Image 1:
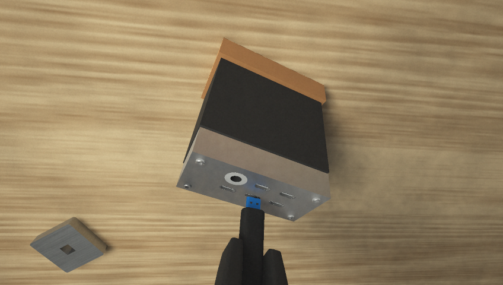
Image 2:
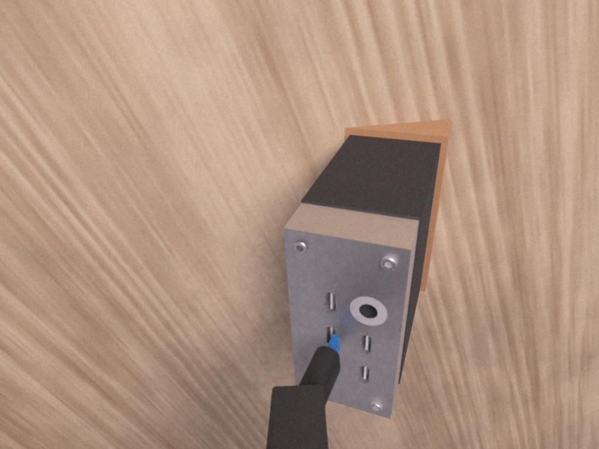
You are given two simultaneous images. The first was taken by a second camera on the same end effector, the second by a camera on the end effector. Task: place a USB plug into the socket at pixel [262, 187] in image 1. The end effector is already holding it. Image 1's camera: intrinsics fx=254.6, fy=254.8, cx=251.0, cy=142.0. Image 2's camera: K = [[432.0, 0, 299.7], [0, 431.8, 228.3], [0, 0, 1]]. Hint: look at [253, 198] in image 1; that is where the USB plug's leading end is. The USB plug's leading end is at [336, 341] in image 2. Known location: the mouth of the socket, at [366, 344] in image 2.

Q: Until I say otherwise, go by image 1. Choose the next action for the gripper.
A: Swing the USB plug's tail end 2° left and 5° closer to the camera, pivoting on its leading end. Move the USB plug 4.2 mm right and 8.6 mm closer to the camera. Then slide it straight in.
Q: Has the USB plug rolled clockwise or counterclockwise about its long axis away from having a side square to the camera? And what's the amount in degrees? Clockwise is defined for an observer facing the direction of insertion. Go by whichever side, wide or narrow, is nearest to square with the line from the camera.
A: Can't tell exactly from this view: probably between 30° clockwise and 0°. I'd look again from closer, or from another side.
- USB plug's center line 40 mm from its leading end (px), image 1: [249, 280]
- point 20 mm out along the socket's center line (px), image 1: [259, 224]
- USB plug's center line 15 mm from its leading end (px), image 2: [319, 378]
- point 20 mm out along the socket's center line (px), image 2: [350, 394]
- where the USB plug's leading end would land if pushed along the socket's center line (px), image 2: [338, 337]
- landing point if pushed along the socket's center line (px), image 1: [254, 194]
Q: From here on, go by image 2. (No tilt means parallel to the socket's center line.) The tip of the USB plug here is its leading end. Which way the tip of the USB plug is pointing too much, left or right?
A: It points too much to the right.
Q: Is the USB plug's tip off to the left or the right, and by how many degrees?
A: The right, 3°
